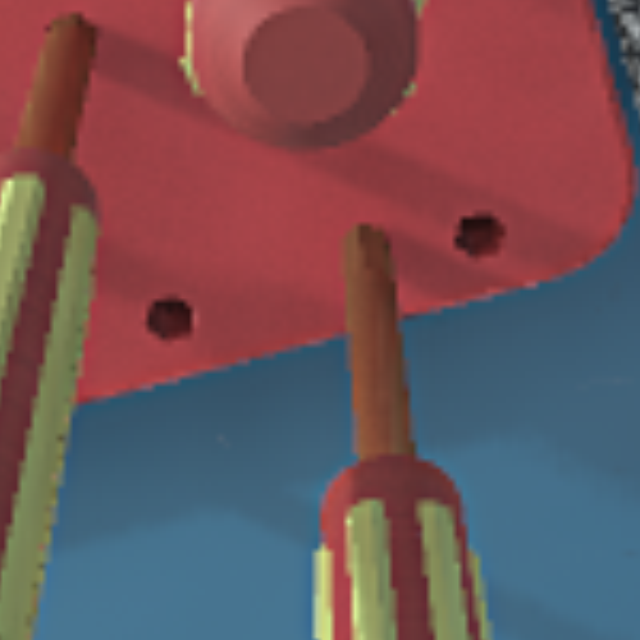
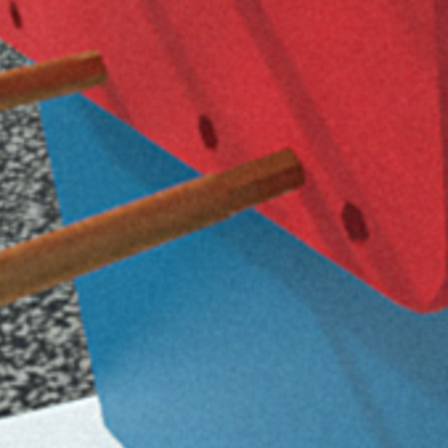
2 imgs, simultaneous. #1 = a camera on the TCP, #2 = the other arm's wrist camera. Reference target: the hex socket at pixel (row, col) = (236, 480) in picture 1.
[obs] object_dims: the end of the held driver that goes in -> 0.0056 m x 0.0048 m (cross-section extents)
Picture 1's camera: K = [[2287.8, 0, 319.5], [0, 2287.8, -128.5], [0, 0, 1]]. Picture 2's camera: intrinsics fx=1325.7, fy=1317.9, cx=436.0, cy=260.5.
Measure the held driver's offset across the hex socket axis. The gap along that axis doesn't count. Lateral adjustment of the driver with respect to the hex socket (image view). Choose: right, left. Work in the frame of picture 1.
Right

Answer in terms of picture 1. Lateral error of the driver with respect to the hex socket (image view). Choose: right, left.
Left

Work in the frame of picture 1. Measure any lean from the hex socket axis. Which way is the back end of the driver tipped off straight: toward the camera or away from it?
The back end is tipped away from the camera.
